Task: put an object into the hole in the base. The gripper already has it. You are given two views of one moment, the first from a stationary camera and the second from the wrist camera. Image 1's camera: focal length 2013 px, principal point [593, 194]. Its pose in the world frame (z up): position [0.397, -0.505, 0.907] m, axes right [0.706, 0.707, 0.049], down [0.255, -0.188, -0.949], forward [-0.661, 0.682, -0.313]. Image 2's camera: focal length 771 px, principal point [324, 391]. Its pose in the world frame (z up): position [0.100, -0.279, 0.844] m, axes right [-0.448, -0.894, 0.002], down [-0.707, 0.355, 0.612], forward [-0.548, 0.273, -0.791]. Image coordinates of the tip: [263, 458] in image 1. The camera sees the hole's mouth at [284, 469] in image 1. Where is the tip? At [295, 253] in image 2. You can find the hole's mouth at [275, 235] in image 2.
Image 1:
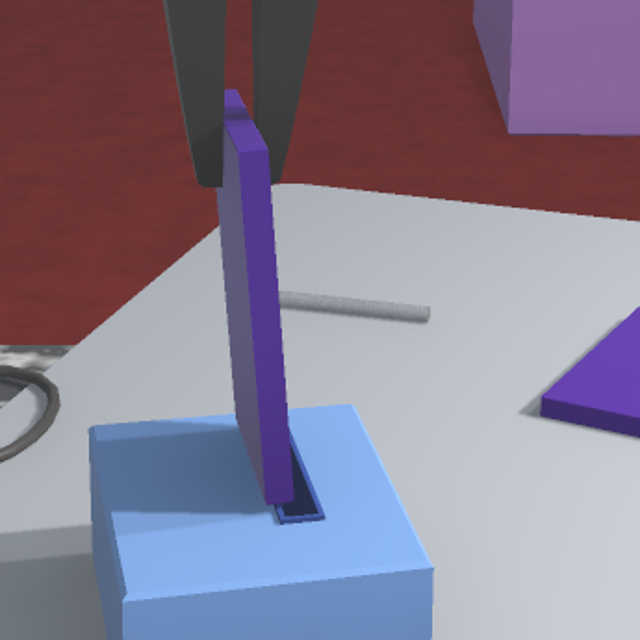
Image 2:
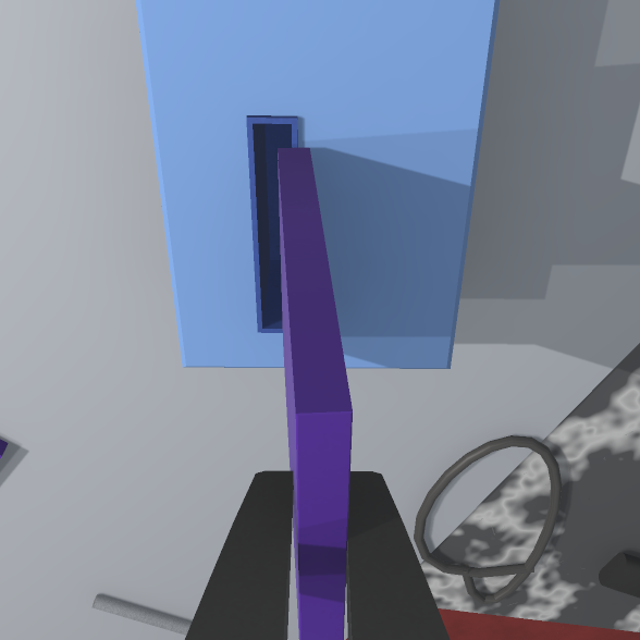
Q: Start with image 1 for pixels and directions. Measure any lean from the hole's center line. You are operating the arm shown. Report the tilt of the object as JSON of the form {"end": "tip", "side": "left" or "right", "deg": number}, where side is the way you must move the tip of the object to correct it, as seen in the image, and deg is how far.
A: {"end": "tip", "side": "left", "deg": 4}
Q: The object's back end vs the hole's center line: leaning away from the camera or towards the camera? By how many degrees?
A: 1° towards
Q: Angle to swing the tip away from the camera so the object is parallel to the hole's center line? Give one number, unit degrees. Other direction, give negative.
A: -1
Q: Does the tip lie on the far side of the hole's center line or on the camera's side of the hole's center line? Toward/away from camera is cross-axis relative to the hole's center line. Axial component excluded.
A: Far side
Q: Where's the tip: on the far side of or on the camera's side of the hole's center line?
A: Far side
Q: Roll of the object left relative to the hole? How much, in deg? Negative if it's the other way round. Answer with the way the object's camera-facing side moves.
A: 0
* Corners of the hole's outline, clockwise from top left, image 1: [252, 428], [283, 425], [319, 513], [285, 517]
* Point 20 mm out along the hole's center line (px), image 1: [284, 394]
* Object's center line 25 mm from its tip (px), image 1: [256, 366]
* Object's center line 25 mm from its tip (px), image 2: [300, 311]
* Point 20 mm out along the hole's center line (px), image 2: [270, 279]
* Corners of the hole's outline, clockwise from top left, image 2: [252, 123], [291, 123], [295, 328], [262, 328]
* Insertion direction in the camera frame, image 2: [0.00, -0.61, 0.79]
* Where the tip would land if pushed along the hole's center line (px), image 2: [295, 250]
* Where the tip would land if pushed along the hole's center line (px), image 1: [263, 464]
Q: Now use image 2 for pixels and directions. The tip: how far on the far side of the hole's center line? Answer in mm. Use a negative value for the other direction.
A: 3.3
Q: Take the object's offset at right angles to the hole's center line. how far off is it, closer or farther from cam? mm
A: farther, 3.3 mm
